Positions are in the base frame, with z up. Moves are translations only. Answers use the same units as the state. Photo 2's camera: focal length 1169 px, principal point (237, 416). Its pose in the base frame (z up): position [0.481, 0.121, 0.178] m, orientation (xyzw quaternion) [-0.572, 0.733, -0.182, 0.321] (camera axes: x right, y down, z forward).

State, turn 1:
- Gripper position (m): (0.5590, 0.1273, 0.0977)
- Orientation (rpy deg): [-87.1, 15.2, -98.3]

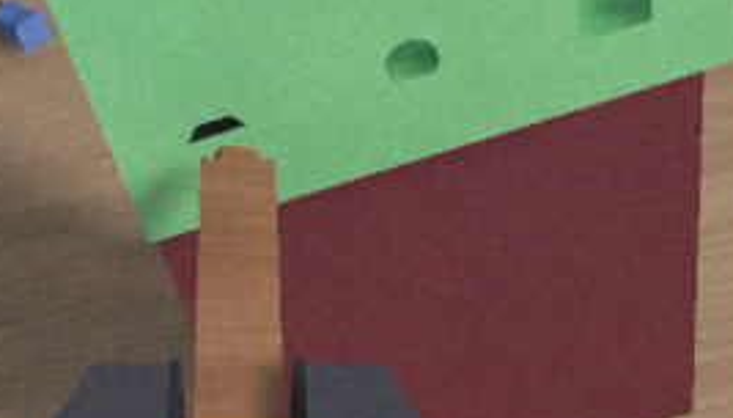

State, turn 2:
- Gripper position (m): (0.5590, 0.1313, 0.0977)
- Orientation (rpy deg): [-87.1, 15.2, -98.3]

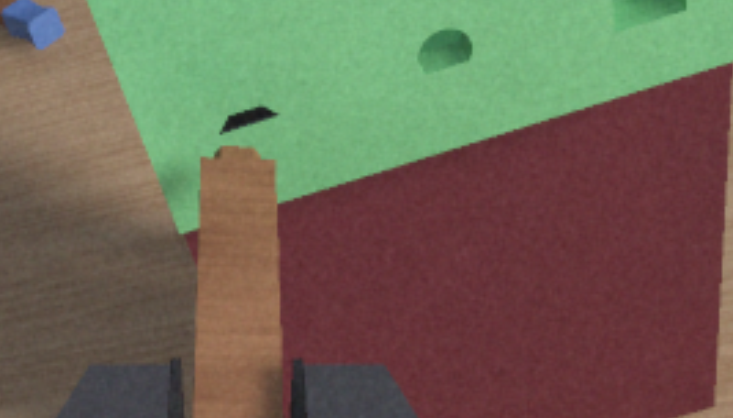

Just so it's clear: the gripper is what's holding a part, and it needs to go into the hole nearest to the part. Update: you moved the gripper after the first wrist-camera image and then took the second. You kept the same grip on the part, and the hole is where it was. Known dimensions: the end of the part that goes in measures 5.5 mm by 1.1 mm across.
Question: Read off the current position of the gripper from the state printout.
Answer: (0.5590, 0.1313, 0.0977)

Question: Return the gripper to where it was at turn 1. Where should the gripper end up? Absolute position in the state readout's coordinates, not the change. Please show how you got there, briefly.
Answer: Now at (0.5590, 0.1313, 0.0977)
Move by (0.0000, -0.0040, 0.0000)
x: 0.5590 + 0.0000 = 0.5590
y: 0.1313 - 0.0040 = 0.1273
z: 0.0977 + 0.0000 = 0.0977
Answer: (0.5590, 0.1273, 0.0977)

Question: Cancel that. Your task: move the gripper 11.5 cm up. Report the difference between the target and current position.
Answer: (0.0000, 0.0000, 0.1150)
